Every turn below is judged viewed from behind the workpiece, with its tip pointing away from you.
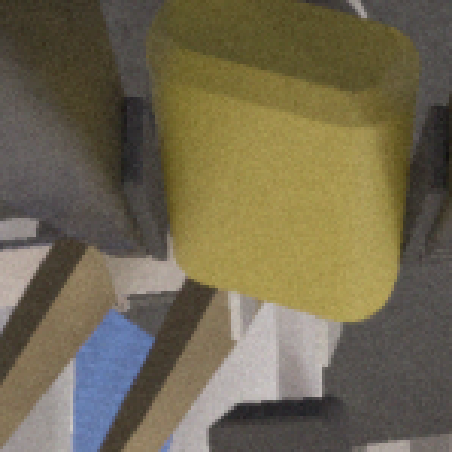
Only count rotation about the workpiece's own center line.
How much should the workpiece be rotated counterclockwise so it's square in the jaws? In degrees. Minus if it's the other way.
18.4
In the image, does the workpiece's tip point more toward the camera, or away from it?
away
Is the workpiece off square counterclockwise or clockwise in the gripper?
clockwise
